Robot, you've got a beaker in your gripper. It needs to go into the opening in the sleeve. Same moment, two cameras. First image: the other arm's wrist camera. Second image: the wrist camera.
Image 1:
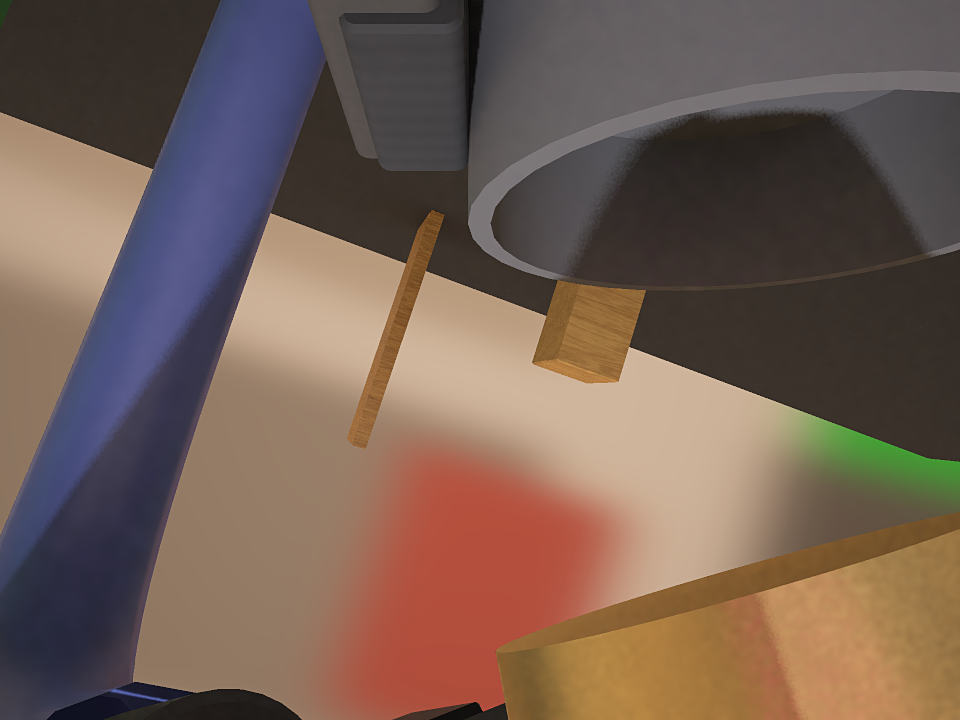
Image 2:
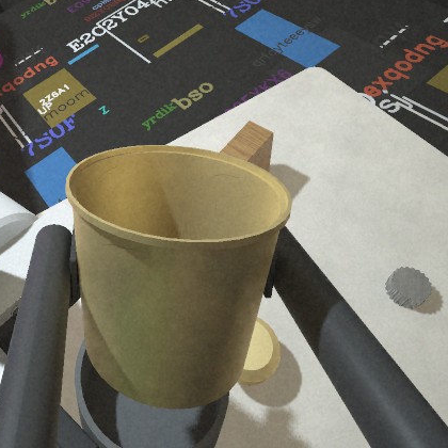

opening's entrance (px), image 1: (750, 223)
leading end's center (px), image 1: (727, 580)
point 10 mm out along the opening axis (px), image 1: (754, 314)
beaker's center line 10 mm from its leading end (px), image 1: (764, 677)
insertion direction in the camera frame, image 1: [0.00, -0.99, 0.14]
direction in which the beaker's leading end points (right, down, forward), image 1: [-0.27, -0.91, 0.31]
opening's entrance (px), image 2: (150, 371)
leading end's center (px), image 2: (163, 335)
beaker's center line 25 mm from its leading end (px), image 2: (167, 271)
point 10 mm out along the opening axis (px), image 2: (151, 359)
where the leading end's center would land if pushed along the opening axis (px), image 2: (158, 386)
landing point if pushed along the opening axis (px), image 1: (712, 239)

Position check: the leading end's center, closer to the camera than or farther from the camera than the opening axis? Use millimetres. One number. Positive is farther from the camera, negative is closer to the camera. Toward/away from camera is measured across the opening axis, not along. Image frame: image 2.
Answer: -4.9

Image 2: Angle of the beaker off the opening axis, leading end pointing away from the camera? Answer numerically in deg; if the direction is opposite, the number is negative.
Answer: -19

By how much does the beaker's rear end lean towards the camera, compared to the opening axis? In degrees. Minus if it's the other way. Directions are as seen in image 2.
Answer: -19

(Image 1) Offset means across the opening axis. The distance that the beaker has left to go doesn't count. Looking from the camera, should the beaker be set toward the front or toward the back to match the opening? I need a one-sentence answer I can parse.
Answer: It should be set toward the front.
